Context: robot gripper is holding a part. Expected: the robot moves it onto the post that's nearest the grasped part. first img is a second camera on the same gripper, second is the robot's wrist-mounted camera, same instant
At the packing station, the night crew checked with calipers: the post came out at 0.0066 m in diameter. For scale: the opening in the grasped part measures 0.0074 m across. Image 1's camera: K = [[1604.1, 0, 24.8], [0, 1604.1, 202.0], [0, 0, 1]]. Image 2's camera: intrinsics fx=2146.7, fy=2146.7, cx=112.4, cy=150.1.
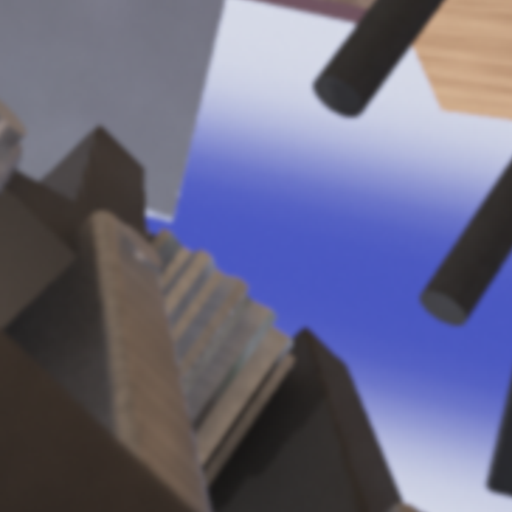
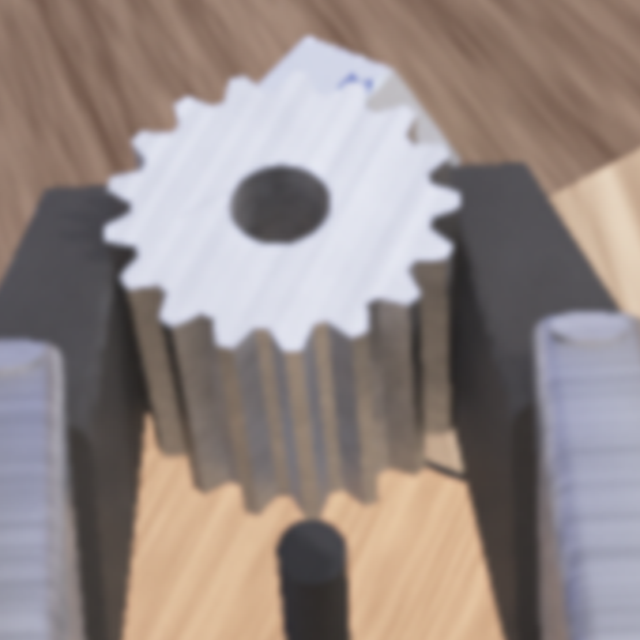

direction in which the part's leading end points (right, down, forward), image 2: [0.13, 0.64, 0.76]
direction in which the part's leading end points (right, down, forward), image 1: [0.59, -0.74, 0.32]
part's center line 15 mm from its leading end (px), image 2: (287, 267)
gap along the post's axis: 30 mm
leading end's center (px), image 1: (190, 295)
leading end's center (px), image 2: (300, 379)
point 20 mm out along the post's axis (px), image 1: (242, 225)
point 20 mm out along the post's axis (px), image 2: (304, 442)
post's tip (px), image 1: (337, 97)
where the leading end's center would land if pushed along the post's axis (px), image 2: (311, 551)
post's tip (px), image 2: (311, 550)
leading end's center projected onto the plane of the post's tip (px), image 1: (338, 97)
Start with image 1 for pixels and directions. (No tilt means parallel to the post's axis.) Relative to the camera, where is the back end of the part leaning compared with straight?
Away from the camera
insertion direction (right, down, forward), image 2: [0.10, 0.60, 0.79]
